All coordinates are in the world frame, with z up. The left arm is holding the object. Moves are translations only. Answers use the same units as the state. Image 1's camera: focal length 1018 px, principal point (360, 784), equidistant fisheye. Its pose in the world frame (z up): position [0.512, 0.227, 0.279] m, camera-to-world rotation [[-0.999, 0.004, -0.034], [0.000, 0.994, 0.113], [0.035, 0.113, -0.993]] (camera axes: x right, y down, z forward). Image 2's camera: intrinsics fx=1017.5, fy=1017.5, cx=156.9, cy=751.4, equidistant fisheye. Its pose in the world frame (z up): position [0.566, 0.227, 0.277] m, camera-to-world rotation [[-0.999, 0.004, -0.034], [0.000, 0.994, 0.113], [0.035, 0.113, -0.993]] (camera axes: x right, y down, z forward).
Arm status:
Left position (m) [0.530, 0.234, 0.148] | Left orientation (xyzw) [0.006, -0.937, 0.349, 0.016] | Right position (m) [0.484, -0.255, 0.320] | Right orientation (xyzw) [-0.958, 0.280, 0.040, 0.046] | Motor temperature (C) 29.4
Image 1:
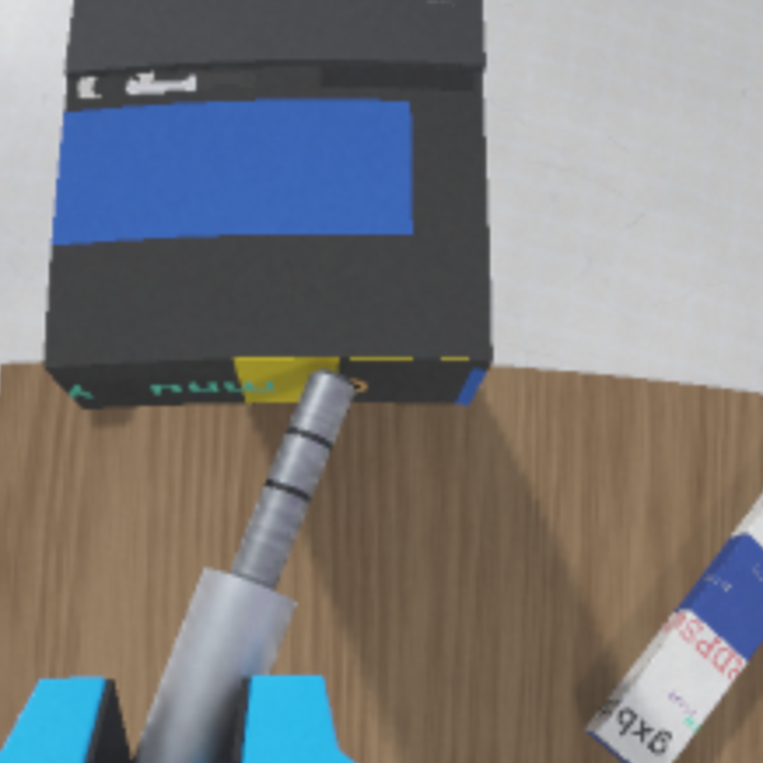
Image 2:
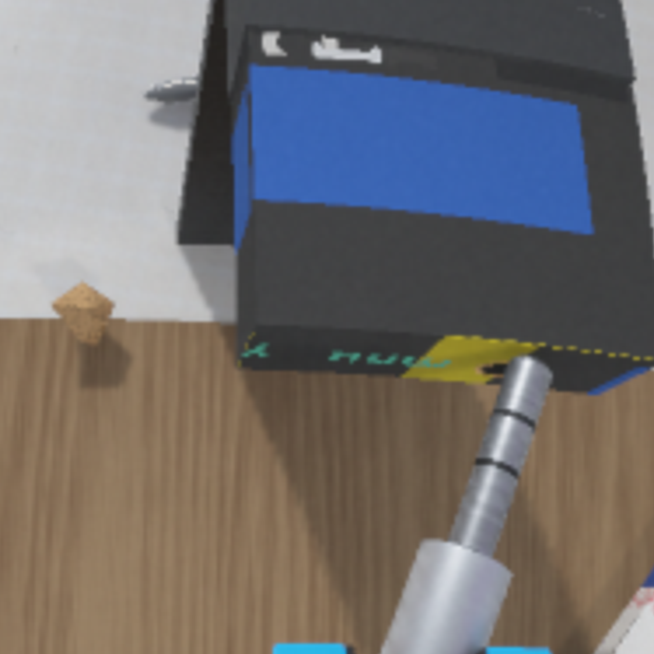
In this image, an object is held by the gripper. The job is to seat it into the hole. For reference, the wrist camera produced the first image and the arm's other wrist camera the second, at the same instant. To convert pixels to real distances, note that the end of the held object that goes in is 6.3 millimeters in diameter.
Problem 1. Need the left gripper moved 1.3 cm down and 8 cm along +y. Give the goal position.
[0.530, 0.314, 0.135]
